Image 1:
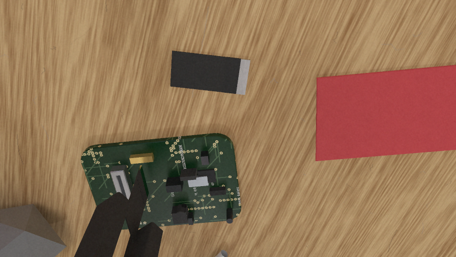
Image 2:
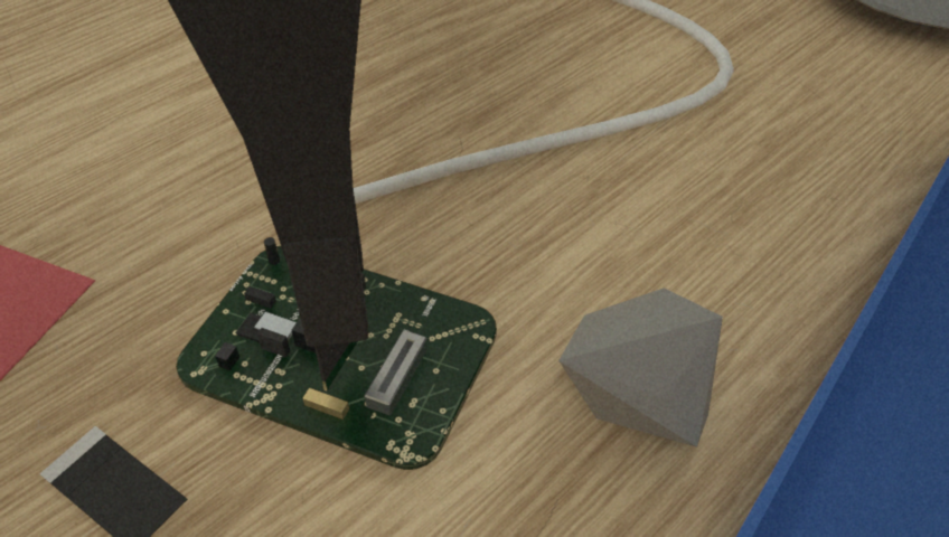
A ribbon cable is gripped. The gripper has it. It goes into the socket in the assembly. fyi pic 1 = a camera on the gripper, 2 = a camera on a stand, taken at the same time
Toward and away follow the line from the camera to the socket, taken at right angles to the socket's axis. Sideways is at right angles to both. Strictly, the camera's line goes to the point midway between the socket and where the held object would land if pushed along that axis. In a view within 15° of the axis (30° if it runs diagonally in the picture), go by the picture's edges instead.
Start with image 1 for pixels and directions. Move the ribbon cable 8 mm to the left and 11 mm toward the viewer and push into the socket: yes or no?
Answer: No. That move goes the wrong way. Shift the ribbon cable 8 mm to the left and 11 mm away from the viewer. Then guide it straight in.
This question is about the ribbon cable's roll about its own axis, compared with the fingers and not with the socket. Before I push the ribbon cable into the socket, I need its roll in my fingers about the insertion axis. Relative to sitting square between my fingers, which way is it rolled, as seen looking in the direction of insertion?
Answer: Clockwise
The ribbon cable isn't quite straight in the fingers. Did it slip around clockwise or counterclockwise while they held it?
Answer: It slipped around clockwise, 30.8 degrees.
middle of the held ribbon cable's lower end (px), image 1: (144, 179)
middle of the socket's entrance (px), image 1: (122, 190)
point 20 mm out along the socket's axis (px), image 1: (111, 218)
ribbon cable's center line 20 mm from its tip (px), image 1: (135, 207)
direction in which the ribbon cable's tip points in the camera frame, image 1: [0.00, -0.49, 0.87]
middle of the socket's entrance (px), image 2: (396, 365)
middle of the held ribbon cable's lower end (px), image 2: (341, 365)
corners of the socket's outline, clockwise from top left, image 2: (408, 339), (413, 341), (384, 392), (378, 390)
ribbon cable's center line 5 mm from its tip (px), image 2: (339, 353)
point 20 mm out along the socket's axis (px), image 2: (390, 315)
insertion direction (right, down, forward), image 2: [0.00, 0.67, 0.75]
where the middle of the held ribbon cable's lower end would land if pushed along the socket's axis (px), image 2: (341, 367)
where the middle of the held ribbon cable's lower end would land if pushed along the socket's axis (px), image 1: (144, 178)
